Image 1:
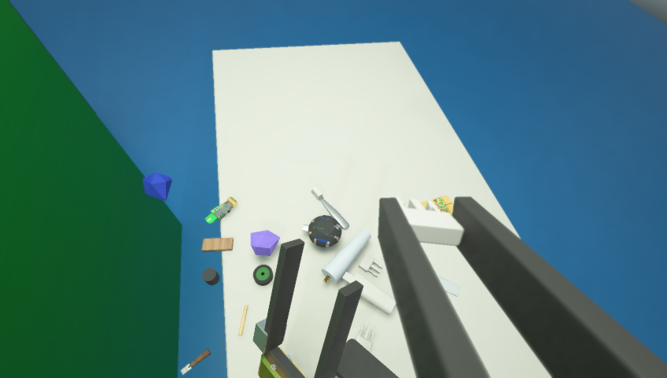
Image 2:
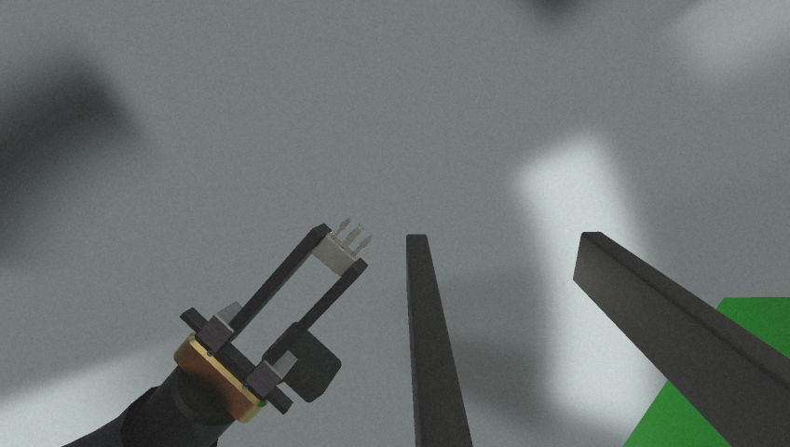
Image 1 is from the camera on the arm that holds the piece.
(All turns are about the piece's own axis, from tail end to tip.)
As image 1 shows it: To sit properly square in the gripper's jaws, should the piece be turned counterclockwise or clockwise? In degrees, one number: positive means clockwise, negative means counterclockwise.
-8
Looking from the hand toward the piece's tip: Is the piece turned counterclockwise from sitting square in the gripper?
no
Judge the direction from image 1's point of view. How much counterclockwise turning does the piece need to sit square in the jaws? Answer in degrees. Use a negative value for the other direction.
8
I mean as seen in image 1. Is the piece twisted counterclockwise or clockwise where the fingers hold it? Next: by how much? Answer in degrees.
clockwise, 8 deg
